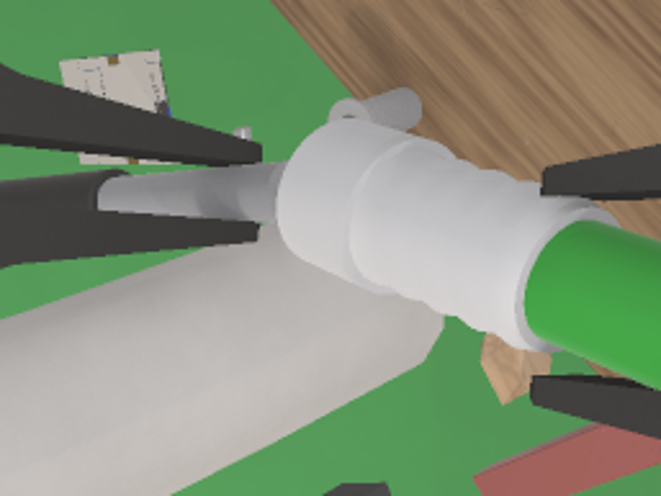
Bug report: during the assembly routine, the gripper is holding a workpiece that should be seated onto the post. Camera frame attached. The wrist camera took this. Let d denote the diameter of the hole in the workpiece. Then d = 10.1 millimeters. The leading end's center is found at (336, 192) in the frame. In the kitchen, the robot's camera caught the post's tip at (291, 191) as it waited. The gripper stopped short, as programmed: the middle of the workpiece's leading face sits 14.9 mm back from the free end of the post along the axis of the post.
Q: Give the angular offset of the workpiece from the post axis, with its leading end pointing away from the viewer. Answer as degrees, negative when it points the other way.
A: 3

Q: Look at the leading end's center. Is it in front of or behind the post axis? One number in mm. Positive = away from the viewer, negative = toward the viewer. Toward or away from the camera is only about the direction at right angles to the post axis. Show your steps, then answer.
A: Leading end at (336, 192), post at (291, 191)
Gap along the axis ≈ 14.9 mm
Pushed straight on, it lands at (268, 196)
Its miss has a component of 22.9 px toward the viewer
Scale that way ≈ 5.07 px/mm
Offset = 22.9 / 5.07 = 4.5 mm
So: -4.5

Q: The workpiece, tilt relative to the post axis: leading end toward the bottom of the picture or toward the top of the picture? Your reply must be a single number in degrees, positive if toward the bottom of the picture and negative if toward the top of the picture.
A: -16
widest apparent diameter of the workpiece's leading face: 151 px
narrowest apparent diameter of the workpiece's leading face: 111 px
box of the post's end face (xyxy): [267, 160, 314, 221]
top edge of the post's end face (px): (290, 160)
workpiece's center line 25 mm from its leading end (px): (464, 241)
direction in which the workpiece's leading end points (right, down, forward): [-0.46, -0.34, 0.82]
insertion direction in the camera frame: [-0.50, -0.06, 0.86]
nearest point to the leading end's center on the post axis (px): (359, 186)
